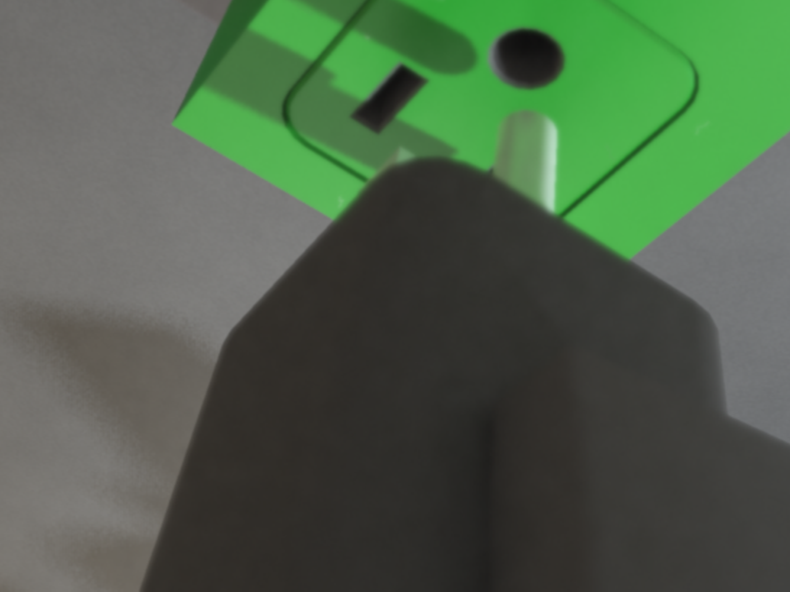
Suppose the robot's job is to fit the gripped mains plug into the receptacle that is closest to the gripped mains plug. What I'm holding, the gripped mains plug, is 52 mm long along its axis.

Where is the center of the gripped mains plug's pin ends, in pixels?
(484, 172)

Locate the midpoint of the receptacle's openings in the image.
(483, 101)

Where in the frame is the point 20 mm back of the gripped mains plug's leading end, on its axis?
(461, 359)

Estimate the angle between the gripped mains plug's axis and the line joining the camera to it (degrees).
40

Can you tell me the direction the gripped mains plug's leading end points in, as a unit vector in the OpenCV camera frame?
[0.09, -0.55, 0.83]

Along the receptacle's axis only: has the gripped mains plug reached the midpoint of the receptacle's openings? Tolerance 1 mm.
no

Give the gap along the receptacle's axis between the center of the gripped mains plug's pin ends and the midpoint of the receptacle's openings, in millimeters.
4.7

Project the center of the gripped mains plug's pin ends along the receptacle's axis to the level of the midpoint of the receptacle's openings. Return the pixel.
(489, 136)

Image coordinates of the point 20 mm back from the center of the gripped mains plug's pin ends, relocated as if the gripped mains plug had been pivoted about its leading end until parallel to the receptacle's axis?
(456, 364)

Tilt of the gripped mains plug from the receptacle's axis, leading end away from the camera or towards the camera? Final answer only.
away

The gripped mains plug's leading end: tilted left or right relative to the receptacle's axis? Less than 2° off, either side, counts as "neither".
neither

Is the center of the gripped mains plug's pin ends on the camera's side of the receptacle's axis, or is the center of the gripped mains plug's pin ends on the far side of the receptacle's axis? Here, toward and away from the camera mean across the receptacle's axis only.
far side

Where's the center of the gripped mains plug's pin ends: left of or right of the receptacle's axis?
right

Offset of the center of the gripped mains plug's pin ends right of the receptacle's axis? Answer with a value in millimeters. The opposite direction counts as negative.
+0.9
